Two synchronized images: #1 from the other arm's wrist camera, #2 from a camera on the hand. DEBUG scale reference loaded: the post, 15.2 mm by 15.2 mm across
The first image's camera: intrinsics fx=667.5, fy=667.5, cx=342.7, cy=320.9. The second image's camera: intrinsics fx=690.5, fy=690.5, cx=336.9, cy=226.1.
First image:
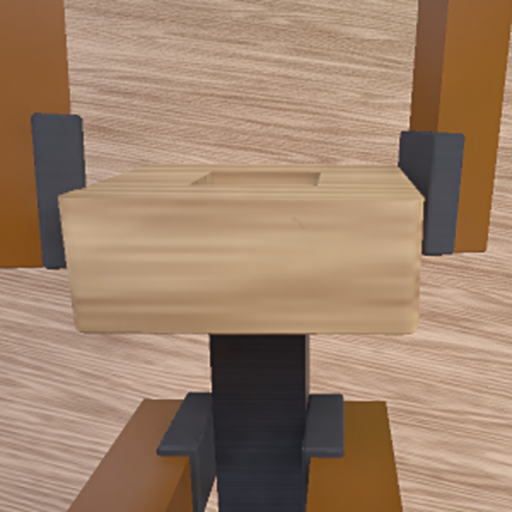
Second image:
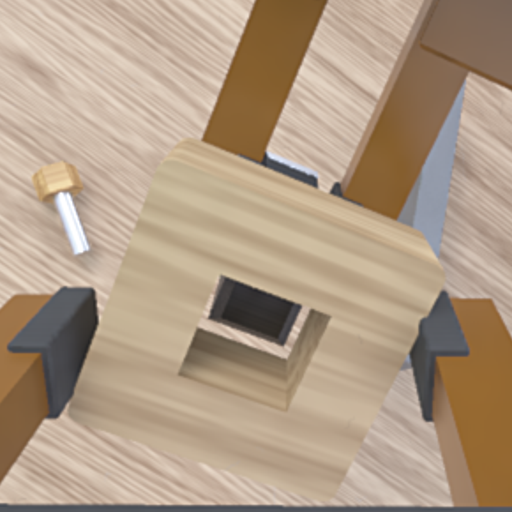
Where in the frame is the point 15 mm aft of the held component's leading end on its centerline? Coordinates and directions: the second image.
[254, 337]

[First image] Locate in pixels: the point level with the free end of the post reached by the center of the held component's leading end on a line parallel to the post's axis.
[264, 290]

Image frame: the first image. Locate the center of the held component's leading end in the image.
[264, 287]

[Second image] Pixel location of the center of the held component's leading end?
[259, 299]

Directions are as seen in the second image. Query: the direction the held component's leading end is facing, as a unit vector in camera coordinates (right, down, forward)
[-0.06, -0.30, 0.95]

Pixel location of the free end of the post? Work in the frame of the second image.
[260, 302]

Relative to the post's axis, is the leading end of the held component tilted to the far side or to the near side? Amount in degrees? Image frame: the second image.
0°

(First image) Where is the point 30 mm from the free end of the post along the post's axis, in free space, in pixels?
[256, 98]

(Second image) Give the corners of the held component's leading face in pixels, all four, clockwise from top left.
[181, 132], [429, 234], [325, 442], [94, 363]

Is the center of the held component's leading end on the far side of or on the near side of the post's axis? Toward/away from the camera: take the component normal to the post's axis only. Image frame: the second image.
Near side

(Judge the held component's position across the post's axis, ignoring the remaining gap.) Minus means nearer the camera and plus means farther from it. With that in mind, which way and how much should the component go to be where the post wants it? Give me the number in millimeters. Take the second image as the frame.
+0.8 mm

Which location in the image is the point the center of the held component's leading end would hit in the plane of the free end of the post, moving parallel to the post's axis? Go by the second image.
[259, 298]

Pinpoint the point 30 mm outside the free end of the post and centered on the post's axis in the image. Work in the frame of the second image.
[249, 389]

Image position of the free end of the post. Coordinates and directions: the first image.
[261, 289]

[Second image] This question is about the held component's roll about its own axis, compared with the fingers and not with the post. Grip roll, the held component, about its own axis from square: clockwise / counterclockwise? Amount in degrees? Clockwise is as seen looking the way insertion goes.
Clockwise, 23°

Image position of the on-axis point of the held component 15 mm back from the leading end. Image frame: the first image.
[261, 195]

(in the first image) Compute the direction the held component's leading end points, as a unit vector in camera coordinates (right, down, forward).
[-0.01, 0.95, 0.32]

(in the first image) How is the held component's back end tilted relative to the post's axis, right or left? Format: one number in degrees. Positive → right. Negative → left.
0

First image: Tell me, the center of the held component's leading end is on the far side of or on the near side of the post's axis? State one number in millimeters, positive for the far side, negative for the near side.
-0.7

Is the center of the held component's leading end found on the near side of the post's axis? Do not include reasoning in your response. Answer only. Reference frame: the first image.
Yes
